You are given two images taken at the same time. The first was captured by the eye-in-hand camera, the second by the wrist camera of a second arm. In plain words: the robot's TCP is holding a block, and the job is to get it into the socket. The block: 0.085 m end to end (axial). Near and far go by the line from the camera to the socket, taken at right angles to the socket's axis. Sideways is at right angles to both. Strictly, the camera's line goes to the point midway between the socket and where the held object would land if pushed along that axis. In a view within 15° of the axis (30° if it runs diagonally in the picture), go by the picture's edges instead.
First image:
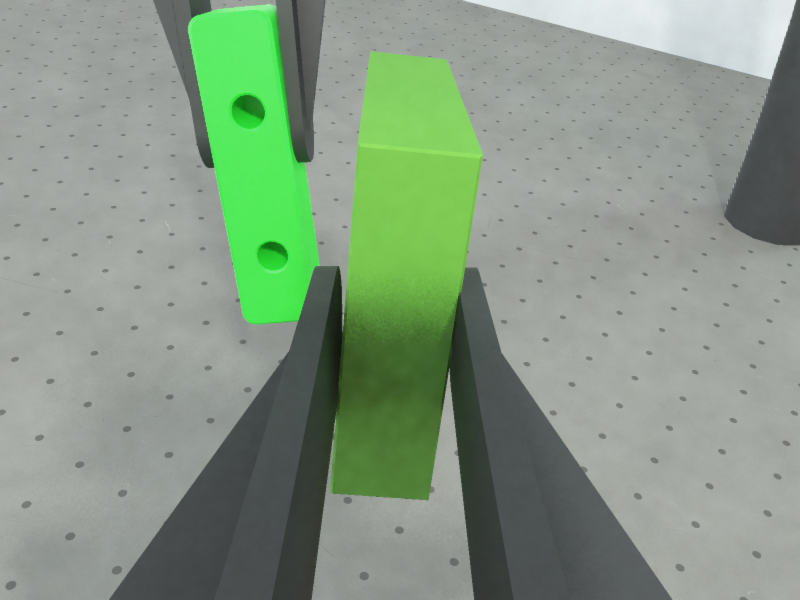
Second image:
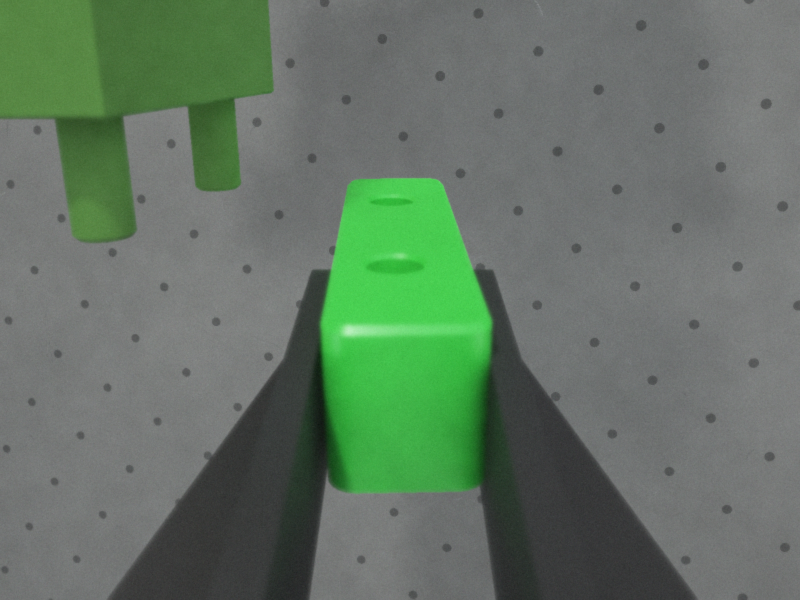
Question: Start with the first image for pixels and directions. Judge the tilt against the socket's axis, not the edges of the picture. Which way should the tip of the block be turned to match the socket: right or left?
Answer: Right
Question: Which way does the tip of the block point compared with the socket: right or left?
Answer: Left
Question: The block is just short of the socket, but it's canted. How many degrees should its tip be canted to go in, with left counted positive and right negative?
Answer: -2°
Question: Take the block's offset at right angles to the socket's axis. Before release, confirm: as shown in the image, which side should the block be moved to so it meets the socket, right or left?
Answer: Left
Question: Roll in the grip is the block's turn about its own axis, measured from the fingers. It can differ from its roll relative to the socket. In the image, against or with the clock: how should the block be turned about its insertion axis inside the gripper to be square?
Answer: against the clock
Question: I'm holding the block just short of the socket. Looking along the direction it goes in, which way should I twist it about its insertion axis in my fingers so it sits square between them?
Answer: Counterclockwise
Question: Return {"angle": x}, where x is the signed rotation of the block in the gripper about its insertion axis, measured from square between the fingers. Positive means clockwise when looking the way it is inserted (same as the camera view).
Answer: {"angle": 5}
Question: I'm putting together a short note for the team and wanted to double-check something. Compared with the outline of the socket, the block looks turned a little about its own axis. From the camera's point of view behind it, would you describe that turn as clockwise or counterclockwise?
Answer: Clockwise
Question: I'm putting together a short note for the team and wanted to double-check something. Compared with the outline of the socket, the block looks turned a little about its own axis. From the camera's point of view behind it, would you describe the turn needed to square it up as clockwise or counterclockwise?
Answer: Counterclockwise
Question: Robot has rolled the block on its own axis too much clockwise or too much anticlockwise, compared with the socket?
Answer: clockwise
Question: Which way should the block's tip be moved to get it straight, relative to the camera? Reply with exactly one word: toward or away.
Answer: away
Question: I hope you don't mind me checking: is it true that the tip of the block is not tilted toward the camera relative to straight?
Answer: No
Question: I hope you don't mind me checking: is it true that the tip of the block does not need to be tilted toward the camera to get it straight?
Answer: Yes
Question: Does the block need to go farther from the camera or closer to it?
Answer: Farther from the camera, by 18.1 mm.
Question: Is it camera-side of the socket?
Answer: Yes.
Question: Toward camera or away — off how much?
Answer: 18.1 mm toward the camera.
